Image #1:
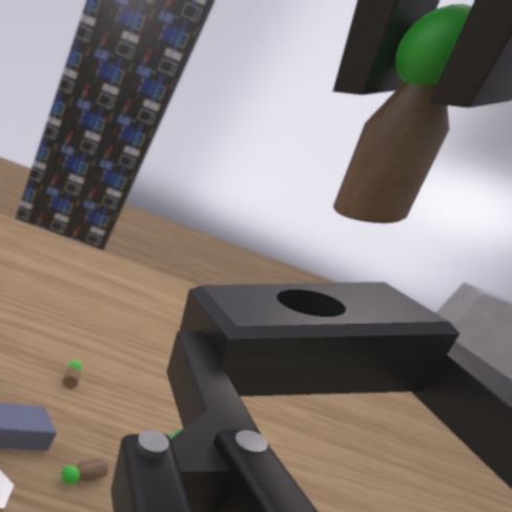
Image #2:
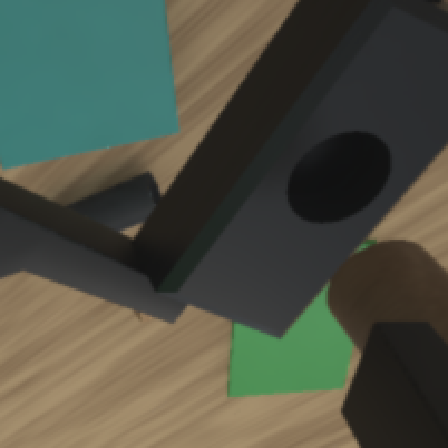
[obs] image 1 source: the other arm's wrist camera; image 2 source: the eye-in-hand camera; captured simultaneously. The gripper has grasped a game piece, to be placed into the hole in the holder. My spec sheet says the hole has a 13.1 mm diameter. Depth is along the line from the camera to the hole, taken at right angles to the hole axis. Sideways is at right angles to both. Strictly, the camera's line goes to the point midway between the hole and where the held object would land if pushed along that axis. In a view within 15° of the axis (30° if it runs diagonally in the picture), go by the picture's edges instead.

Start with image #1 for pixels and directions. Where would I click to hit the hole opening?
(310, 302)

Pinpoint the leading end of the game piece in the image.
(367, 213)

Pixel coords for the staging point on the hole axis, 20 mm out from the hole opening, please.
(349, 205)

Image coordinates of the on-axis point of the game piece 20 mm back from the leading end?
(420, 91)

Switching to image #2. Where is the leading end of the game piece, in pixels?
(377, 282)

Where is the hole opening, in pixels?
(338, 178)

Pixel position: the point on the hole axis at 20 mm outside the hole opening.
(409, 257)

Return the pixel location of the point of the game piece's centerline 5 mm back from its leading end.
(396, 304)

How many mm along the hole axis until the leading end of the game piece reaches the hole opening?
18.3 mm

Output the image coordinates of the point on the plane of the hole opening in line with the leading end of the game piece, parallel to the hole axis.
(317, 209)

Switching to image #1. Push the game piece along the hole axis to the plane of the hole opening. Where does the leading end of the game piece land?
(330, 300)

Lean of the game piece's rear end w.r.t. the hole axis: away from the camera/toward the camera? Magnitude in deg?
2 degrees toward

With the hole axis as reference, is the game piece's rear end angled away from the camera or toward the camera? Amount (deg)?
2 degrees toward

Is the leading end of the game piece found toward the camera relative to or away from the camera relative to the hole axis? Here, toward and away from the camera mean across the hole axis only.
away

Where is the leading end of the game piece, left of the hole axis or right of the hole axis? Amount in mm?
3.3 mm right

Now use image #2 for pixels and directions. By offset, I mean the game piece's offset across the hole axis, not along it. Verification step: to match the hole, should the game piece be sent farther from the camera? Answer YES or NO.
NO

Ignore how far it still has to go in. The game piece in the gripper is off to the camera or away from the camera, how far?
Away from the camera, 2.1 mm.
